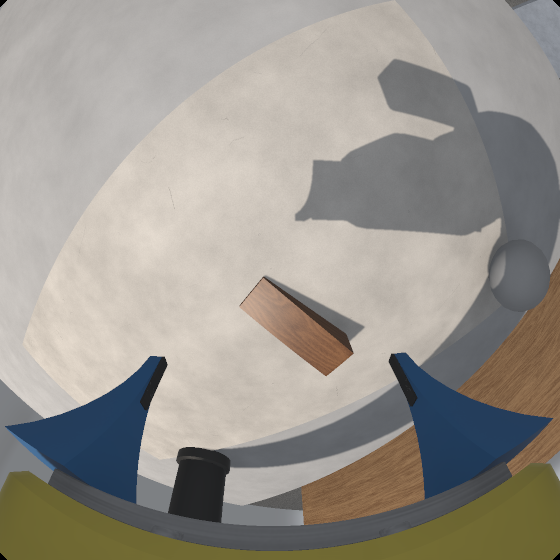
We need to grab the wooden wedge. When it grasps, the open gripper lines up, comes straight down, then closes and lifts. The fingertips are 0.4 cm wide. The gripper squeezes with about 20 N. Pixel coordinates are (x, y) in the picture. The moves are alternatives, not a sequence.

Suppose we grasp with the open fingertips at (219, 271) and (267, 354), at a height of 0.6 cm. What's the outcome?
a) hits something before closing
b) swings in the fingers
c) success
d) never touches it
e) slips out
d

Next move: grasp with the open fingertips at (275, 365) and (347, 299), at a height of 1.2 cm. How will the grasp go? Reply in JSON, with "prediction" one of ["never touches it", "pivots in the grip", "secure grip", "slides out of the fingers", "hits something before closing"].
{"prediction": "secure grip"}

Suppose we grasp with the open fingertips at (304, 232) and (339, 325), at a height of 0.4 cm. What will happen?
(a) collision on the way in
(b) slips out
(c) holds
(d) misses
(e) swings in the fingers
a

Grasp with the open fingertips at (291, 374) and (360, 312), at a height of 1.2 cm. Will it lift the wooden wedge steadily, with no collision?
Yes.

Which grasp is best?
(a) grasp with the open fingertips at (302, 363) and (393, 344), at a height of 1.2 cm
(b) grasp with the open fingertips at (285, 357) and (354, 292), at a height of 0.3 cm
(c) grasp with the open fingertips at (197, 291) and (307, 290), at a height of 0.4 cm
(b)

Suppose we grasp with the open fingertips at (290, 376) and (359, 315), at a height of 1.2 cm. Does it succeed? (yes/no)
yes

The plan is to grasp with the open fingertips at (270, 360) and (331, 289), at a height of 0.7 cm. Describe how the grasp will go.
It's held firmly, and lifts cleanly.

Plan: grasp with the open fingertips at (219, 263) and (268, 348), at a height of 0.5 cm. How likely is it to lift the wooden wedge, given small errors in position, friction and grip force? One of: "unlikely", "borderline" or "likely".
unlikely

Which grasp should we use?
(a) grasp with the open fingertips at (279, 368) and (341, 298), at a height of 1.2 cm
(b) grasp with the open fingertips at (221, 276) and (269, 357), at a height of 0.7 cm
(a)
